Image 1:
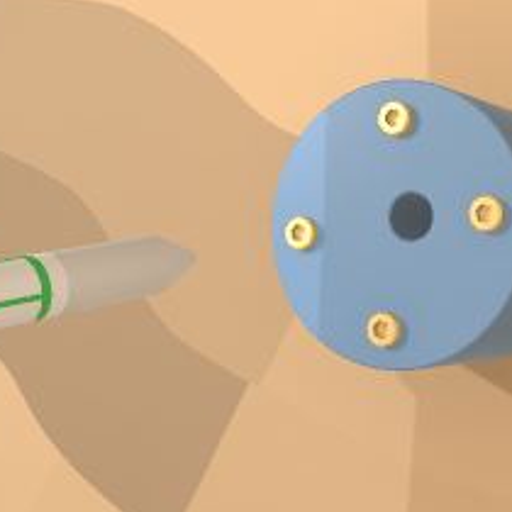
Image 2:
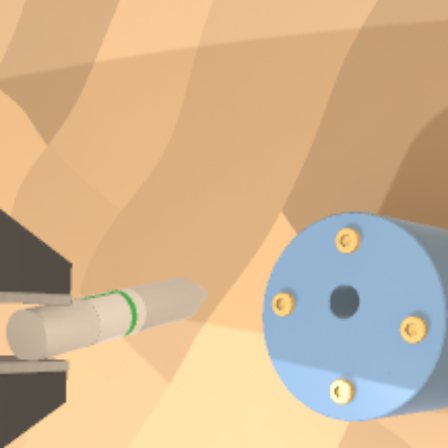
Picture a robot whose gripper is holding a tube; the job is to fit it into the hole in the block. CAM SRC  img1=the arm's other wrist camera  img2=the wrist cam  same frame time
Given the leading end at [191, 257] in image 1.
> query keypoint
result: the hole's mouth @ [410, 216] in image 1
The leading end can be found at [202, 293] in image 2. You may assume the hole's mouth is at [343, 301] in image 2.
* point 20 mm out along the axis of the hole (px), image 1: [358, 210]
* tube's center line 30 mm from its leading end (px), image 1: [17, 290]
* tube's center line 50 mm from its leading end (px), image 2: [28, 335]
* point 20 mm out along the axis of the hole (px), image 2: [301, 299]
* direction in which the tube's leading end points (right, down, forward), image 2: [0.53, -0.14, 0.84]
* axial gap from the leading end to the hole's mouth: 68.6 mm
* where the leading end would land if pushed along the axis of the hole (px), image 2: [375, 302]
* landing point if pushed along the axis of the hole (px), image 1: [413, 266]
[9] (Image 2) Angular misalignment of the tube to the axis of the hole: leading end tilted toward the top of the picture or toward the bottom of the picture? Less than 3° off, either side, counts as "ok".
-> up
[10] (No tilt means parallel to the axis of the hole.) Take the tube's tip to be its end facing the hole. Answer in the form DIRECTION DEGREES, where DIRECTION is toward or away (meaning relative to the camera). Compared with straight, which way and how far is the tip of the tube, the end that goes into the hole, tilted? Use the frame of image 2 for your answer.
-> away 9.0
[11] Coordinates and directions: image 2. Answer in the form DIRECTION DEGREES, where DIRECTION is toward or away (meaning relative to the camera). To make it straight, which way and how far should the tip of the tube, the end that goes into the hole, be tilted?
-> toward 9.0
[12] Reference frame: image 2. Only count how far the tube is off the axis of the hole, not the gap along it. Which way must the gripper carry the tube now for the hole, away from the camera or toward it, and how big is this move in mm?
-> Away from the camera, 9.4 mm.
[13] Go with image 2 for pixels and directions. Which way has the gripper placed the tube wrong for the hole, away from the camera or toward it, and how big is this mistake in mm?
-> Toward the camera, 9.4 mm.
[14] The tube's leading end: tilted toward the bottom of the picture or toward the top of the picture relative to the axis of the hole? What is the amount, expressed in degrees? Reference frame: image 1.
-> up, 10.0°
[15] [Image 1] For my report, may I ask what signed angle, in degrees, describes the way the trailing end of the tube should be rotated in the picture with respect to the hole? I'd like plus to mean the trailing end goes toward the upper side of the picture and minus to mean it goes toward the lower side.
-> +10.0°
